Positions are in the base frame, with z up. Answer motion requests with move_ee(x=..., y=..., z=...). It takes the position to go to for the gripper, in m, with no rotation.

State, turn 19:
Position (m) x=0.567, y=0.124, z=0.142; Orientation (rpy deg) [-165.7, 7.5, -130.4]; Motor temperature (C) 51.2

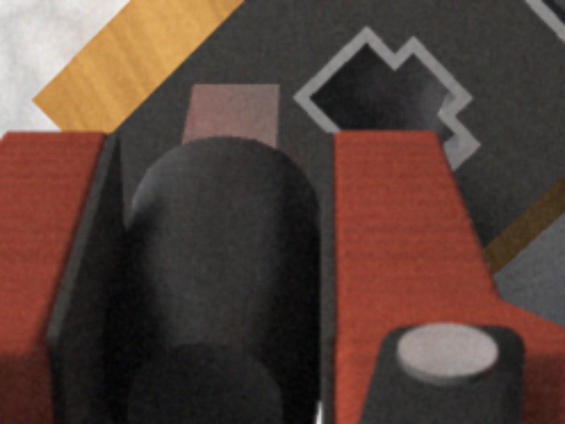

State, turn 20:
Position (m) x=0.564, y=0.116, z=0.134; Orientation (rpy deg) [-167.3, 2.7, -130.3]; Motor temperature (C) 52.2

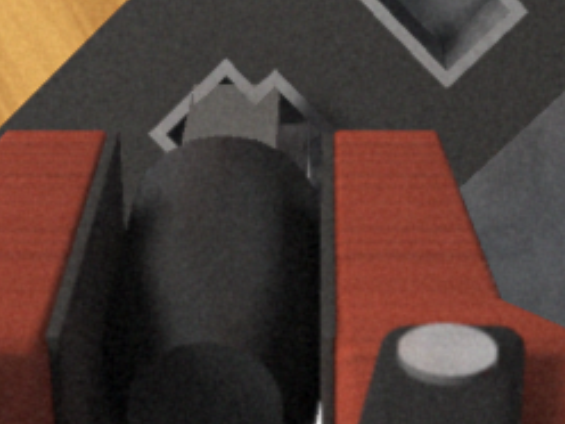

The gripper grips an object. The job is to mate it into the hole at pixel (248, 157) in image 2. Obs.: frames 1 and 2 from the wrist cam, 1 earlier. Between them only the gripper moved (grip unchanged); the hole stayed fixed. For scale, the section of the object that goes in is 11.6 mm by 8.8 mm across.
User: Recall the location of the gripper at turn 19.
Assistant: x=0.567, y=0.124, z=0.142

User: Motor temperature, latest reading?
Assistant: 52.2 C
